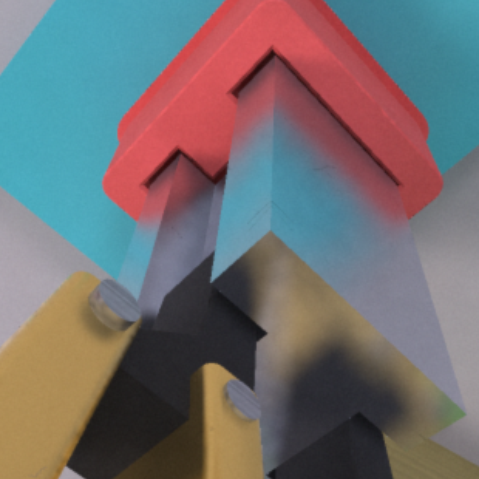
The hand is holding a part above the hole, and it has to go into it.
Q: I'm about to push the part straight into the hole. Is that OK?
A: Yes. It's lined up and straight, so push it straight in.
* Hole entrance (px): [269, 186]
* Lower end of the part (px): [272, 185]
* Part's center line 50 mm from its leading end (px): [268, 321]
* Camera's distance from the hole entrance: 15.5 cm
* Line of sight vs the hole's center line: 23°
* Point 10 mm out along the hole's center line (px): [269, 207]
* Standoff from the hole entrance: 0.3 mm
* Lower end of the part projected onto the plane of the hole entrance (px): [272, 184]
